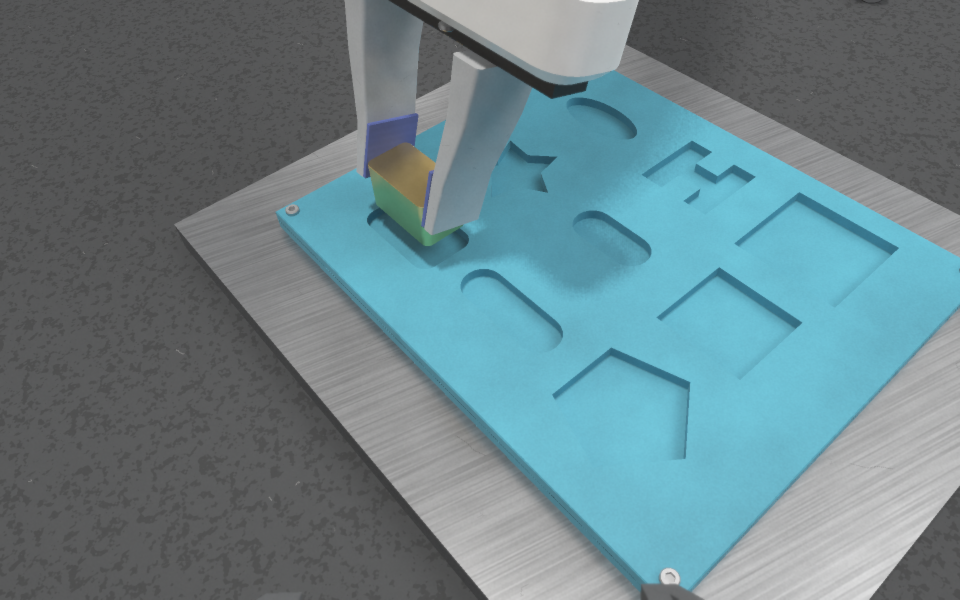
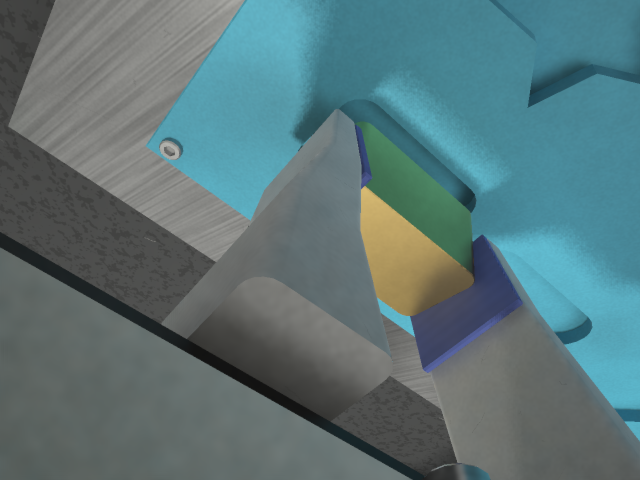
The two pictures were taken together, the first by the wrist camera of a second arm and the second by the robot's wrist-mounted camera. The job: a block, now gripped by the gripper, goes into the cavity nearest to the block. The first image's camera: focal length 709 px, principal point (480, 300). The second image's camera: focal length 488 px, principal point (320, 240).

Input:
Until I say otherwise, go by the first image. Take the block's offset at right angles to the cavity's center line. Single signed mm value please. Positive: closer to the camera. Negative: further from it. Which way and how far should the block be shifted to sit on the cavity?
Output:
1.6
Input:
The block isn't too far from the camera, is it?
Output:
Yes, it is.
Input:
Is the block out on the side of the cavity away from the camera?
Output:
Yes
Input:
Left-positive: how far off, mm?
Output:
-1.9 mm
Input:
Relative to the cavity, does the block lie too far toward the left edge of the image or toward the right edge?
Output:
It lies too far toward the right edge.
